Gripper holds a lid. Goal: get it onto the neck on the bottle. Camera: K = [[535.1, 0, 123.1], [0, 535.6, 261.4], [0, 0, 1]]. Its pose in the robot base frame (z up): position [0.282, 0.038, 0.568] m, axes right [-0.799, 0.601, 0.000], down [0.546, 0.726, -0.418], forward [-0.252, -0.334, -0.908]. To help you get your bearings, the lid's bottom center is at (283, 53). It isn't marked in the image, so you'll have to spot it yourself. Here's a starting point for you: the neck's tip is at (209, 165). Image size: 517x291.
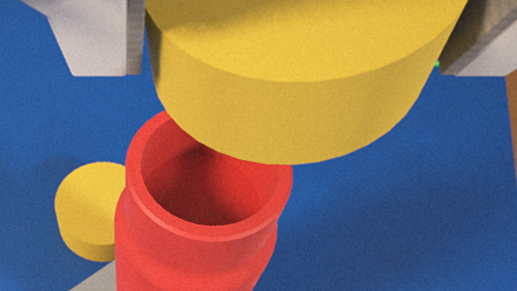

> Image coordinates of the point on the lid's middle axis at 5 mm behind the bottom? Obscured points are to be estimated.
(286, 29)

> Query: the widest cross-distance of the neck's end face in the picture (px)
162 px

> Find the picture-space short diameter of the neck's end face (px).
133 px

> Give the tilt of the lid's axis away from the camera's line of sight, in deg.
44°

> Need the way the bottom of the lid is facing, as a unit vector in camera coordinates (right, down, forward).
[0.15, 0.39, 0.91]

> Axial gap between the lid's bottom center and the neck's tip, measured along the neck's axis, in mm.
36.7 mm

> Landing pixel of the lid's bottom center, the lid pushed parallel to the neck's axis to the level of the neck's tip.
(239, 176)

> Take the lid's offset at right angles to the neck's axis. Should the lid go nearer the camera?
No

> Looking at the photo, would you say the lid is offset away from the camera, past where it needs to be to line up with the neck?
No

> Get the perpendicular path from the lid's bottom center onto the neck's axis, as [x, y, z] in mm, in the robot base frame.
[3.5, -6.6, 0.0]

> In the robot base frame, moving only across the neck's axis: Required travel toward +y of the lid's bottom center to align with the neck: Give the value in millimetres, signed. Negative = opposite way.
-6.6

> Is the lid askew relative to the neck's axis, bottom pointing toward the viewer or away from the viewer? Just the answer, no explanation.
away

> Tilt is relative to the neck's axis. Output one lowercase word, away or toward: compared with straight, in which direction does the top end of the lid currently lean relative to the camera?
toward

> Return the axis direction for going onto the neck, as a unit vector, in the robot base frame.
[0.00, 0.00, -1.00]

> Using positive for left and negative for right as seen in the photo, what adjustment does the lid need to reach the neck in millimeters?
+7.5 mm

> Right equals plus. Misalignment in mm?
7.5 mm

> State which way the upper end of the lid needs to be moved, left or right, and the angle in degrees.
Right, 8 degrees
